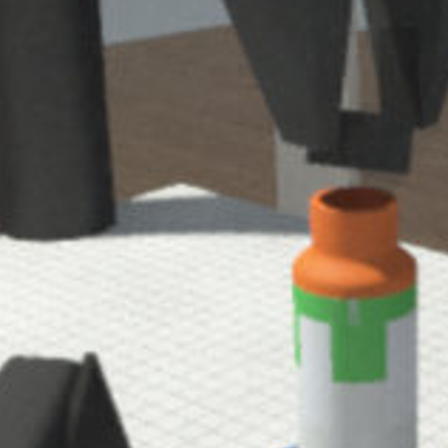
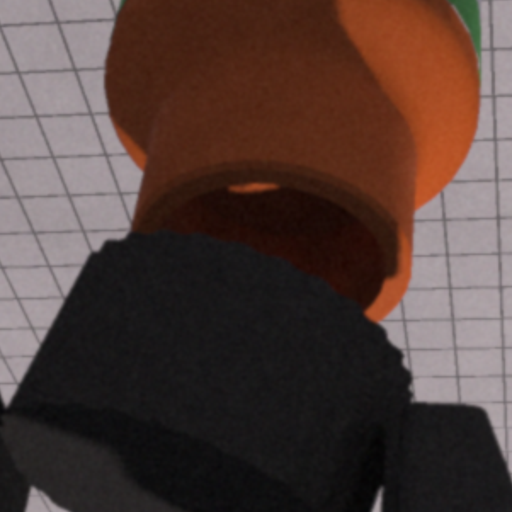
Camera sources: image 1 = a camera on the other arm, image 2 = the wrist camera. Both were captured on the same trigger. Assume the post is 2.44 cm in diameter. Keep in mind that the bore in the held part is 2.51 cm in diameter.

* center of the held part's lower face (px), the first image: [356, 168]
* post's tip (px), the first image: [354, 198]
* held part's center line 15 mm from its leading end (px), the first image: [362, 113]
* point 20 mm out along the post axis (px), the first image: [353, 127]
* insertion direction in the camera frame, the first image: [-0.01, 0.93, 0.38]
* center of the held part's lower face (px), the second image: [245, 341]
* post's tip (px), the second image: [269, 266]
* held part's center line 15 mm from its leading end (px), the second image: [174, 502]
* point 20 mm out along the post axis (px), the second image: [242, 465]
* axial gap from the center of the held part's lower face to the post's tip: 8.3 mm
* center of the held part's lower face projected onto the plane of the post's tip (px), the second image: [256, 265]
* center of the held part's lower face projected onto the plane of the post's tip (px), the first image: [357, 197]

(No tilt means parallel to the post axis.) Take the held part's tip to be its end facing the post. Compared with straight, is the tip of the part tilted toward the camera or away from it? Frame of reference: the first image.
The tip is tilted 15° toward the camera.

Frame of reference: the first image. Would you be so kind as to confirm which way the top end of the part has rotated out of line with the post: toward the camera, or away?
Away

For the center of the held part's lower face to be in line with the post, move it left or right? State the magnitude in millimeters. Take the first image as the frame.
left, 0.8 mm

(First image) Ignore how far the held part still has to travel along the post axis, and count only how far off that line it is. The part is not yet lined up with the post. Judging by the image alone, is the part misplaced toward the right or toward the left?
Toward the right

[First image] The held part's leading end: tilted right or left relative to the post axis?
left

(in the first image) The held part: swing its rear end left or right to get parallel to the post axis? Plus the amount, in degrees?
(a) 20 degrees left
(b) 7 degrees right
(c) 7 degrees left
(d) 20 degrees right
c

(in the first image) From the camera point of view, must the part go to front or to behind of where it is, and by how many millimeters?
To front, 0.8 mm

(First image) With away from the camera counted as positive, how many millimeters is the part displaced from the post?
0.8 mm
